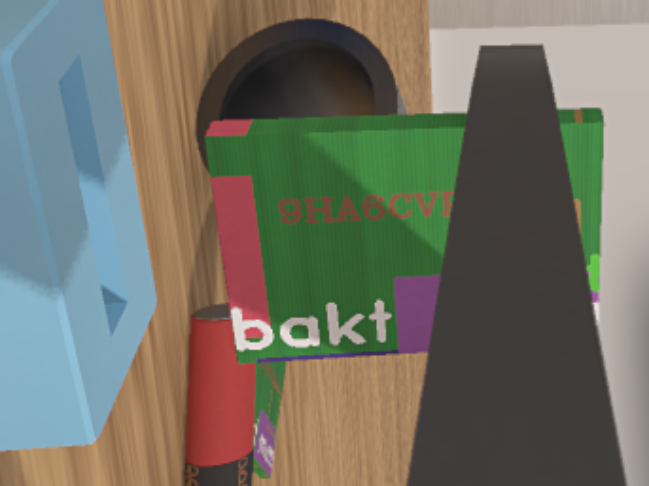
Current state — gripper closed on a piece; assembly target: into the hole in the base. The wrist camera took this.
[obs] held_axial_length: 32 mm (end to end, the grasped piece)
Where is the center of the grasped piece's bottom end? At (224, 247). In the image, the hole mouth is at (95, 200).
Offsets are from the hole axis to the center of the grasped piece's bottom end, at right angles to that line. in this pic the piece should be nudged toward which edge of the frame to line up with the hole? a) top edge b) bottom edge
a

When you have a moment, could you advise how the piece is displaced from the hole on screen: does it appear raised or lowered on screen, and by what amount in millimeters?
Lowered, 4 mm

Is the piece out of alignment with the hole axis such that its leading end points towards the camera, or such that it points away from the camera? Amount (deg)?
0°
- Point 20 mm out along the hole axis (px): (340, 189)
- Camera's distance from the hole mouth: 9.6 cm
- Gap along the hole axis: 10 mm
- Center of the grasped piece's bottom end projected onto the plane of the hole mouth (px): (95, 253)
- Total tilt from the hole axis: 0°
